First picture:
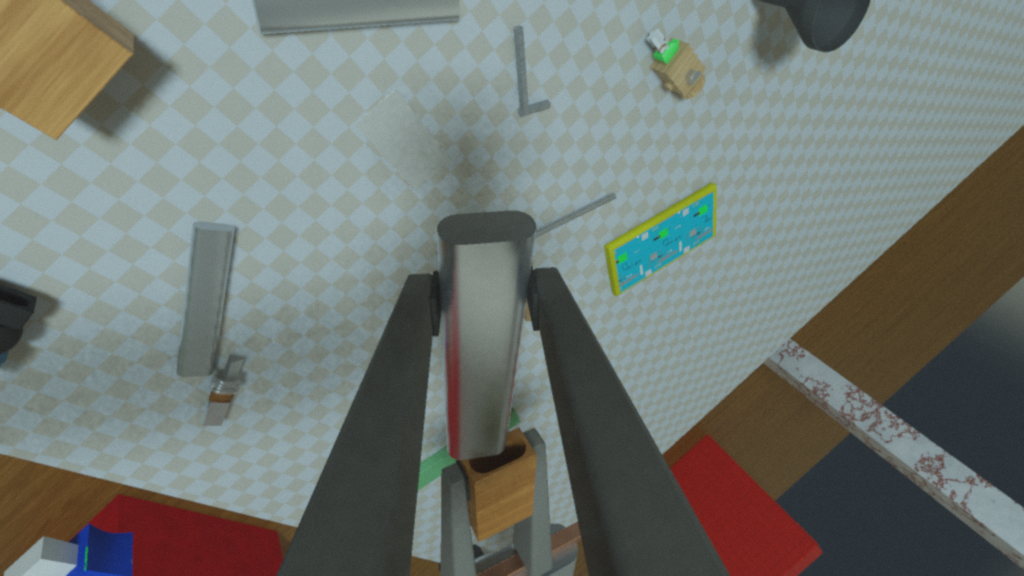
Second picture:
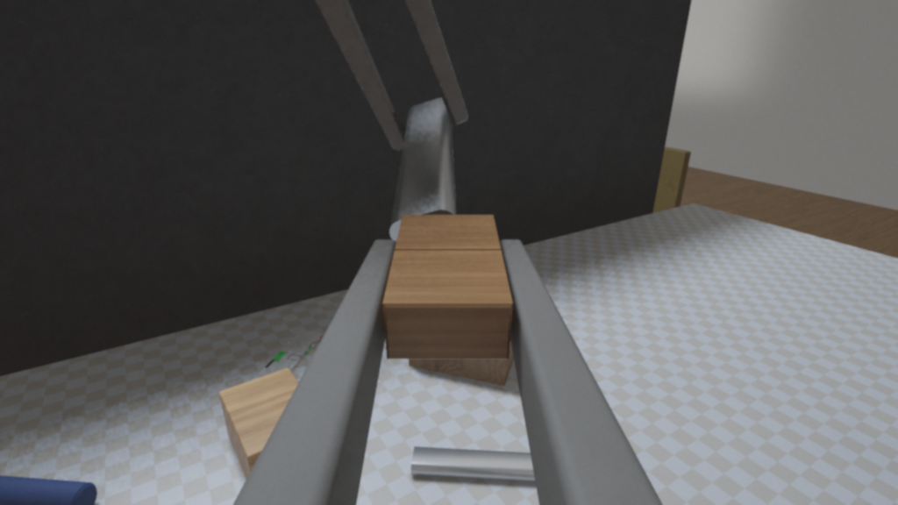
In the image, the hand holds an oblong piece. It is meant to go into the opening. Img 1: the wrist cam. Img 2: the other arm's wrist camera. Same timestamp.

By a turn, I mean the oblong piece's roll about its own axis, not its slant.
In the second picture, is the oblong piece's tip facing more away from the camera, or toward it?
Toward
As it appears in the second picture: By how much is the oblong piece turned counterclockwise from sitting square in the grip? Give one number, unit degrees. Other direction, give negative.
-6
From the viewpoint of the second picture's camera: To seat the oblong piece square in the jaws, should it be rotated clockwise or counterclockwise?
Counterclockwise
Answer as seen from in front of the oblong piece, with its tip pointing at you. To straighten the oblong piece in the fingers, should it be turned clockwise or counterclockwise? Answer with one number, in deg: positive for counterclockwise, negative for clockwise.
6
